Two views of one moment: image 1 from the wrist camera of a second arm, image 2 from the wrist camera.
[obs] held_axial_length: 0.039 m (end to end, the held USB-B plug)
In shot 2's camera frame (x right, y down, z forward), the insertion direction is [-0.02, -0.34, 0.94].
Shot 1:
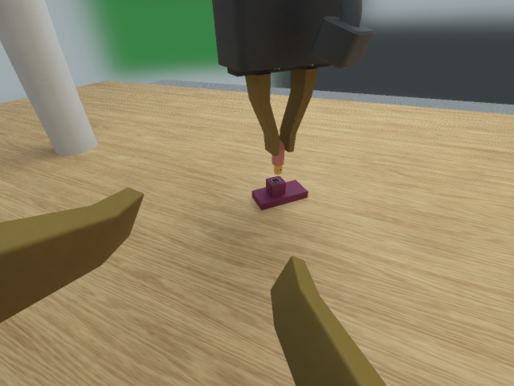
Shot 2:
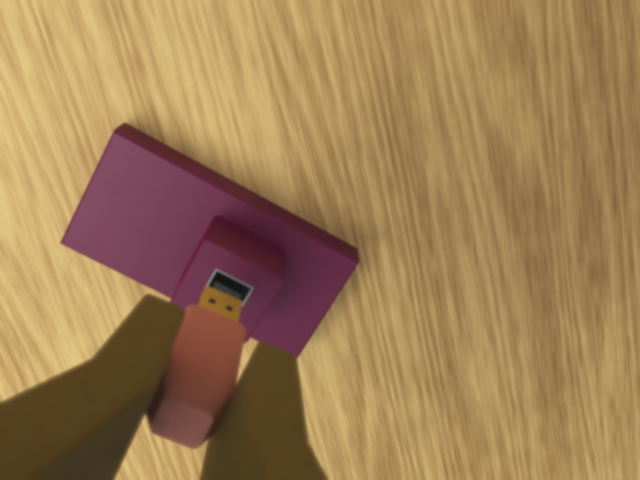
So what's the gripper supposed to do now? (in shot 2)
Twist the held USB-B plug 4° clockwise, as seen from its tail end. Move the held USB-B plug 1.0 mm to the right and 1.7 mm further from the camera. Then guide it straight in.
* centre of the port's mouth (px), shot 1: (275, 180)
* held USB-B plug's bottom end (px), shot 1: (277, 172)
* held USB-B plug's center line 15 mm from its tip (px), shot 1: (277, 161)
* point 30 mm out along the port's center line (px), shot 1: (276, 158)
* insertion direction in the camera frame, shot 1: [0.02, 0.82, 0.57]
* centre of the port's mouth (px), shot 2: (225, 293)
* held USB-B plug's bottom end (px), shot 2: (217, 307)
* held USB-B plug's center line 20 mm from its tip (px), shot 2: (201, 357)
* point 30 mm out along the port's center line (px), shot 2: (206, 365)
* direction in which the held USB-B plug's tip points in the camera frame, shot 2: [-0.01, -0.33, 0.94]
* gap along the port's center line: 10.9 mm
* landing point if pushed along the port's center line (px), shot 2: (223, 285)
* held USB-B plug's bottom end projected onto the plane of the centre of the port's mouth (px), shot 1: (277, 180)
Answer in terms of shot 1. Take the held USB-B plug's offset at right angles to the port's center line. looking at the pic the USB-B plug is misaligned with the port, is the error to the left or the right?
to the right
